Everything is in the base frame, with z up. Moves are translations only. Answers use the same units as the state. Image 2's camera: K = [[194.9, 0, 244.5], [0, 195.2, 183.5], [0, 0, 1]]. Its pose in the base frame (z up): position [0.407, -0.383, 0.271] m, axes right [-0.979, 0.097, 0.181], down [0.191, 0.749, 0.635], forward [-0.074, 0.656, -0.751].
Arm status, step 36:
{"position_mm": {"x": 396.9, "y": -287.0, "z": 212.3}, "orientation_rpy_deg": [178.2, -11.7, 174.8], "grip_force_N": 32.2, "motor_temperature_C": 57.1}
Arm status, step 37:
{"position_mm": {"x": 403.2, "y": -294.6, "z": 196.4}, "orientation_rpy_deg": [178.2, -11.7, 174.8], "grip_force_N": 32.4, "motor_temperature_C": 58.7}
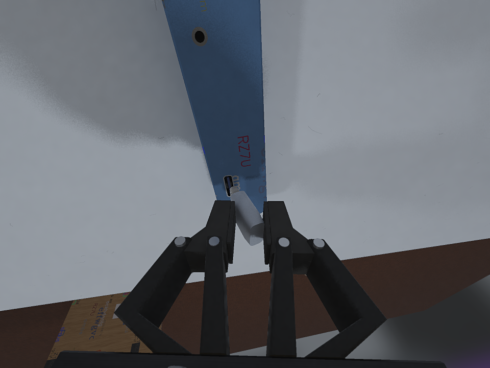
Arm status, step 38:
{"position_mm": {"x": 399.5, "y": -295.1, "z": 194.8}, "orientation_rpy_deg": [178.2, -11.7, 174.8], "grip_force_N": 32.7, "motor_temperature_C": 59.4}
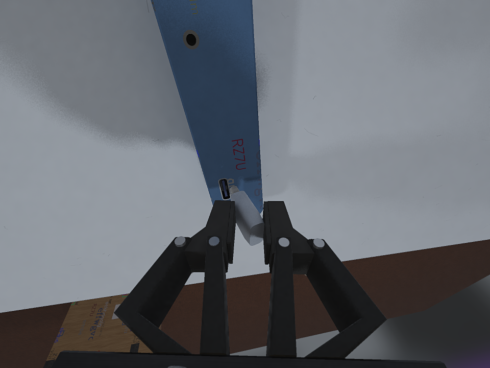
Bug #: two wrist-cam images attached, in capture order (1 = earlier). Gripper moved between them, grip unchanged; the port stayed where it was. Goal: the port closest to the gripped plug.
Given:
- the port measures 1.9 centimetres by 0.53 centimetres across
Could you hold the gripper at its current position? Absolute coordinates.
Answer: {"x": 399.5, "y": -295.1, "z": 194.8}
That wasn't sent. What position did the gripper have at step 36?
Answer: {"x": 396.9, "y": -287.0, "z": 212.3}
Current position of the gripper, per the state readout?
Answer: {"x": 399.5, "y": -295.1, "z": 194.8}
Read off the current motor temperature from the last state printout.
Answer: 59.4 C
